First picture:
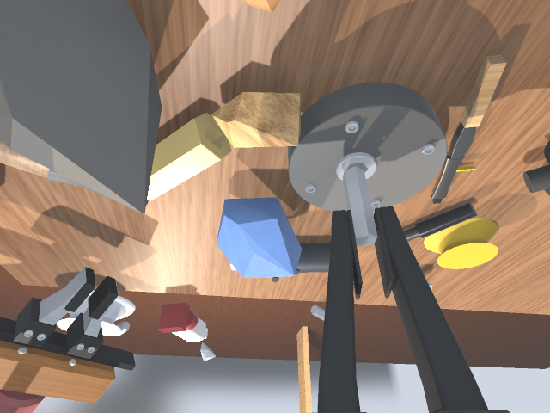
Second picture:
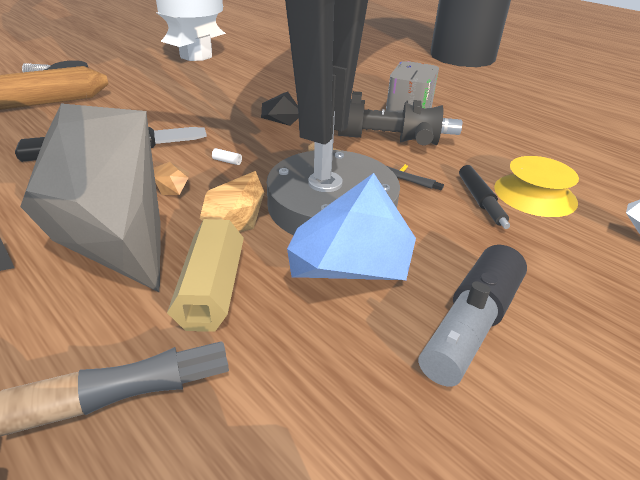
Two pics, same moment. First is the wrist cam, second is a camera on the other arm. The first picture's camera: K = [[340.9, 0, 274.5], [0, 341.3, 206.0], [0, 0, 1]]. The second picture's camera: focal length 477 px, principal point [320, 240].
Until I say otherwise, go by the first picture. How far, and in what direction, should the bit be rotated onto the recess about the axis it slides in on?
18 degrees clockwise
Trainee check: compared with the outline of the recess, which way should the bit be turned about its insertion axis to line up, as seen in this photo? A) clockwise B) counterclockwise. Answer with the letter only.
A
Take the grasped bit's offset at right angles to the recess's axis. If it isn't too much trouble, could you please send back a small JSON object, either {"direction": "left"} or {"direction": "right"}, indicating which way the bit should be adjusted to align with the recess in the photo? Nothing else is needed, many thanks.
{"direction": "right"}
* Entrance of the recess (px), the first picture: [356, 170]
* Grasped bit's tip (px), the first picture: [353, 173]
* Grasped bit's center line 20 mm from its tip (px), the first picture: [359, 209]
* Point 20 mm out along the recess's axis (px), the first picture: [363, 205]
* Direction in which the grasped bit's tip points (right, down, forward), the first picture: [0.00, -0.81, 0.59]
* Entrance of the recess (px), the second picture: [325, 179]
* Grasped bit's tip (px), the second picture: [322, 176]
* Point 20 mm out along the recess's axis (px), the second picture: [327, 144]
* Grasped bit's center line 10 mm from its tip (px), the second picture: [323, 159]
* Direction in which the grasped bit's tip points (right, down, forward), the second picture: [-0.03, 0.79, 0.62]
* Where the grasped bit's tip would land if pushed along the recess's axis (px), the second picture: [322, 180]
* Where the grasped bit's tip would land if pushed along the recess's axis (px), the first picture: [352, 169]
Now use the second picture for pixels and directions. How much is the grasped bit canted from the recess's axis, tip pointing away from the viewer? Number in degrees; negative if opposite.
0
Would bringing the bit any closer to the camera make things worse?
Yes
